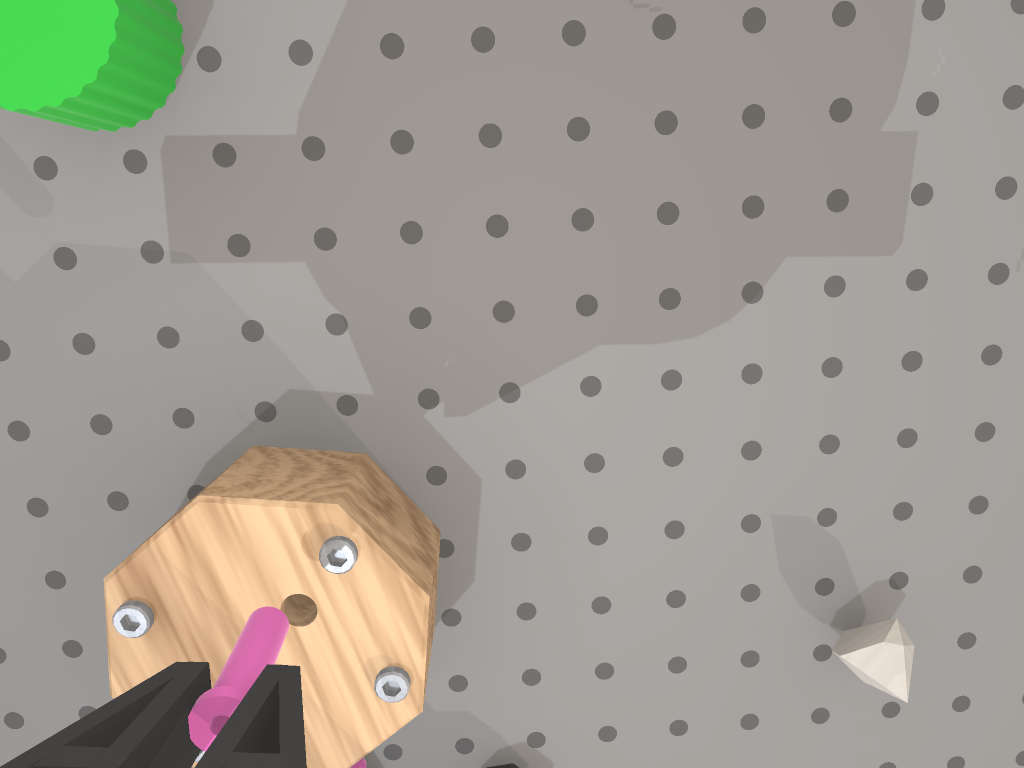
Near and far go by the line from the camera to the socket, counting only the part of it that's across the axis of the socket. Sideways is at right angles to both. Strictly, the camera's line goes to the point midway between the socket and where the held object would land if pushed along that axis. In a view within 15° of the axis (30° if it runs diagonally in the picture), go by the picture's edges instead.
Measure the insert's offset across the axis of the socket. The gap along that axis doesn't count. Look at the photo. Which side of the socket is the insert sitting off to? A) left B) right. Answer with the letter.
A

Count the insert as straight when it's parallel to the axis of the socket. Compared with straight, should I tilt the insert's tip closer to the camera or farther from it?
Closer to the camera.

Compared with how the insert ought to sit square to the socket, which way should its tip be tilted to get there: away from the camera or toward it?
Toward it

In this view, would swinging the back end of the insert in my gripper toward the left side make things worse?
No

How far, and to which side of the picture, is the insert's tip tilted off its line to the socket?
3.0° to the left

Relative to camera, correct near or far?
Far

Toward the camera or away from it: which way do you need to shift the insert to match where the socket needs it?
Away
